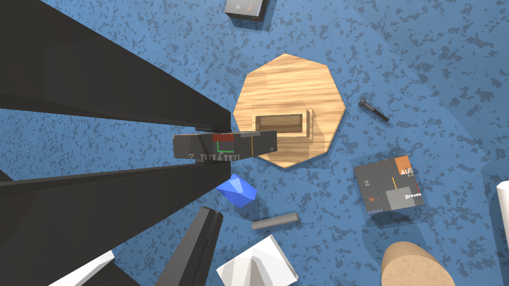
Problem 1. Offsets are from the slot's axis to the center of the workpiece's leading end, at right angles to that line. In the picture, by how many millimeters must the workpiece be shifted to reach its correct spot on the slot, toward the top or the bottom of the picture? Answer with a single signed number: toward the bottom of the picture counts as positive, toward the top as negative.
-12 mm

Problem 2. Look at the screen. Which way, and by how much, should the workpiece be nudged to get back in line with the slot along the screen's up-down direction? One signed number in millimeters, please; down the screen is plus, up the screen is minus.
-12 mm

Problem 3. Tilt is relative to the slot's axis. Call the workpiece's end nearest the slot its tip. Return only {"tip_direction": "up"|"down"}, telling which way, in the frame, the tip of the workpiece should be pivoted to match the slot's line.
{"tip_direction": "down"}

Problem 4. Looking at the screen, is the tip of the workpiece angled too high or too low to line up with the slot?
Too high

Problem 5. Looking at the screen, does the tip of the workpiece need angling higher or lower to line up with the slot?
Lower

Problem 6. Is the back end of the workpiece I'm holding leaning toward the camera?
No.

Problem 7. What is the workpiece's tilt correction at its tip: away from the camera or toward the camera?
The tip needs 10° away from the camera.

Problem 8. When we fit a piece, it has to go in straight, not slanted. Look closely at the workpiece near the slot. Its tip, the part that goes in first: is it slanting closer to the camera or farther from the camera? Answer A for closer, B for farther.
A

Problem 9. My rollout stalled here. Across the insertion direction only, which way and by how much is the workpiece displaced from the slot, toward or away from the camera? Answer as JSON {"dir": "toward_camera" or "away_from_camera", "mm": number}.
{"dir": "toward_camera", "mm": 5}

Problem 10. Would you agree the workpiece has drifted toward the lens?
Yes

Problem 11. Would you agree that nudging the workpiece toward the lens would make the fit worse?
Yes
